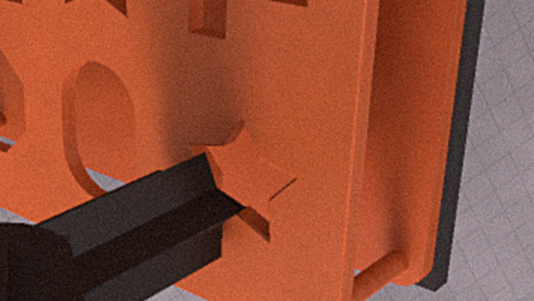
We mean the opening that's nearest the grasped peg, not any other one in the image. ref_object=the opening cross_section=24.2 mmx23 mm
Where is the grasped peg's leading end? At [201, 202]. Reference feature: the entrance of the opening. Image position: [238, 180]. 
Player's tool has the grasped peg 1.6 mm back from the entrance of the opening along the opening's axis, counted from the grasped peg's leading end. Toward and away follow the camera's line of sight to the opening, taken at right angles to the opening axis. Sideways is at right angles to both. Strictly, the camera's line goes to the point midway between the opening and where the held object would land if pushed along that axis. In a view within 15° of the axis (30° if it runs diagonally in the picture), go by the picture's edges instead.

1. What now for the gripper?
Tilt the grasped peg's tail end 2° further from the camera, pivoting on its tip. Twist it 4° anticlockwise, as seen from its tail end. Move the grasped peg 0.7 mm toward the top of the picture and 9.8 mm nearer to the camera. Then slide it straight in.

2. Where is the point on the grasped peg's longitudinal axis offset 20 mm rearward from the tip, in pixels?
[135, 235]

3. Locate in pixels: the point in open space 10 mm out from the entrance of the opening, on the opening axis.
[205, 196]

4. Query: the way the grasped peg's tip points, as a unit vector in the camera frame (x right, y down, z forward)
[0.72, -0.27, 0.64]

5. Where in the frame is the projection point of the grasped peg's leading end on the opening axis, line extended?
[232, 182]

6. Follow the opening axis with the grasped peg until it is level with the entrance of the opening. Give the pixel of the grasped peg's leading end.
[206, 200]
